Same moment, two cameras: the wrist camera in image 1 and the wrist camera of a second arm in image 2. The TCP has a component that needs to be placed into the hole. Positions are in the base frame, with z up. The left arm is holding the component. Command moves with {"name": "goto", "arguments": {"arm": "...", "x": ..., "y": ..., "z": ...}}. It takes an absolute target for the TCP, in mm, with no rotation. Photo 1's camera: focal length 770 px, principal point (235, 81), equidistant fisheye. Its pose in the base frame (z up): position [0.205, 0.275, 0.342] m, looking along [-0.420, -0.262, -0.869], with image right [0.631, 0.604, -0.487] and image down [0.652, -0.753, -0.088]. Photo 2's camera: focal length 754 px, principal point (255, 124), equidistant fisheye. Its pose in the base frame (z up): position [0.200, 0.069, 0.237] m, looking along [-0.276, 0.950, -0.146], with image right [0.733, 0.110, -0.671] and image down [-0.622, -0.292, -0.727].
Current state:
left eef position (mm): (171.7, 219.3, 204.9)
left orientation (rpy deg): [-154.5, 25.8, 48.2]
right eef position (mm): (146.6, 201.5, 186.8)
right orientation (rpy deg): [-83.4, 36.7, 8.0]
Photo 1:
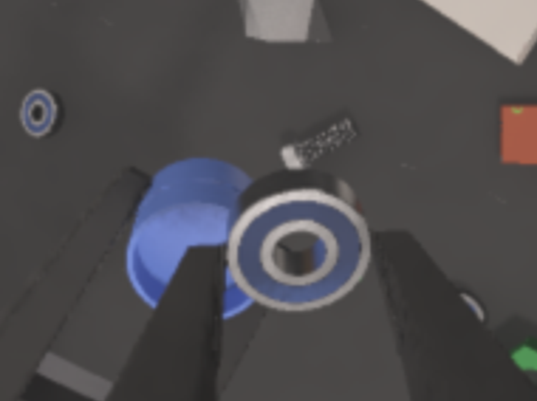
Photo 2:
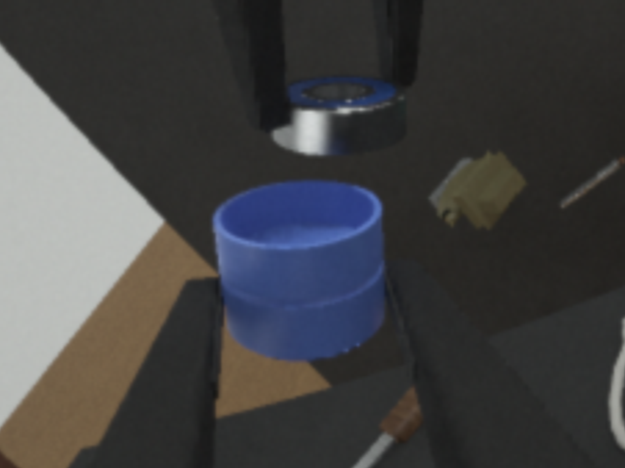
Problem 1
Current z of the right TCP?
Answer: 186.8 mm
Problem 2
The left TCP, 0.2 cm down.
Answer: {"name": "goto", "arguments": {"arm": "left", "x": 171.7, "y": 219.3, "z": 202.9}}
